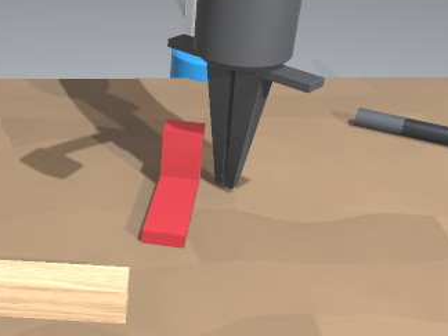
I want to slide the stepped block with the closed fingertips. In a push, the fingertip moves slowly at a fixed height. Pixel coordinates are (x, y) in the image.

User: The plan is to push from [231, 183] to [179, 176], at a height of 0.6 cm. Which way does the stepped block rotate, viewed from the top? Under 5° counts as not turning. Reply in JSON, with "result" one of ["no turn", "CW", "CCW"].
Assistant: {"result": "CCW"}
